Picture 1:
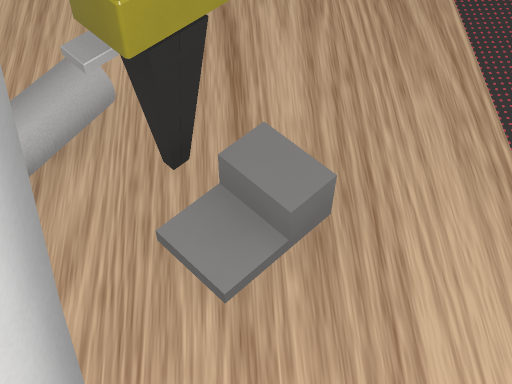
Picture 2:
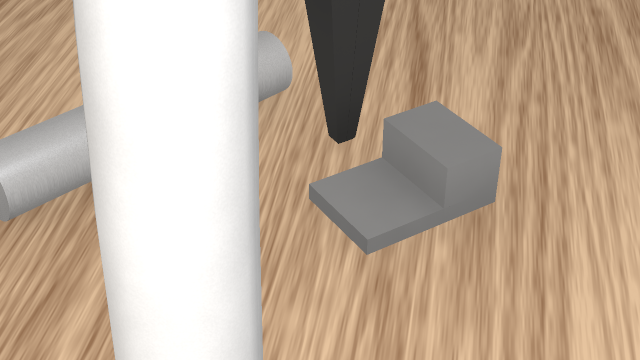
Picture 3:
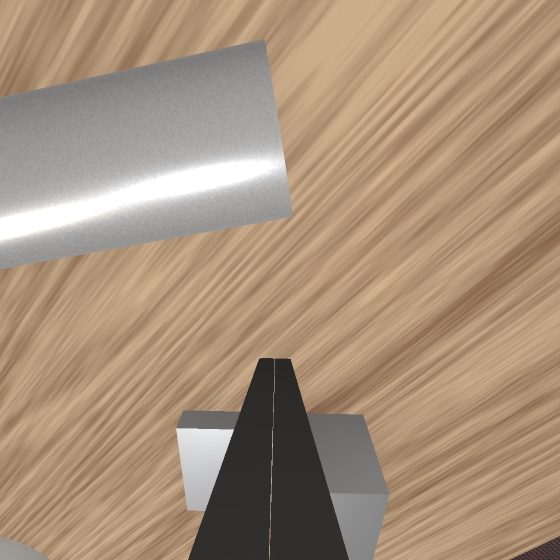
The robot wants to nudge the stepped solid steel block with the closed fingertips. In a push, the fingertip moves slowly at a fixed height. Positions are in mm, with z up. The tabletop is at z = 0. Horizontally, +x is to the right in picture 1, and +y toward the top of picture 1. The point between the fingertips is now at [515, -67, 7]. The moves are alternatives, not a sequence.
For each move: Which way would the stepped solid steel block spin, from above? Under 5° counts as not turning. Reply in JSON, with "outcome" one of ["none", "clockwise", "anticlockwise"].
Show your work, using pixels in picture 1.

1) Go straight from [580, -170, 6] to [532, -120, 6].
Center of mass: [261, 199]
Path: [287, 312] to [199, 234]
Looking along the push, its line passes 38 mm left of the center of mass.
Pushing on the left turns it clockwise.
Answer: {"outcome": "clockwise"}

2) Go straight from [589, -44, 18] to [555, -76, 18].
Center of mass: [261, 199]
Path: [295, 122] to [241, 162]
Looking along the push, its line passes 26 mm right of the center of mass.
Pushing on the right turns it counterclockwise.
Answer: {"outcome": "anticlockwise"}

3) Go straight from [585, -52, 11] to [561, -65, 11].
Center of mass: [261, 199]
Path: [290, 139] to [251, 155]
Looking along the push, its line passes 35 mm right of the center of mass.
Pushing on the right turns it counterclockwise.
Answer: {"outcome": "anticlockwise"}
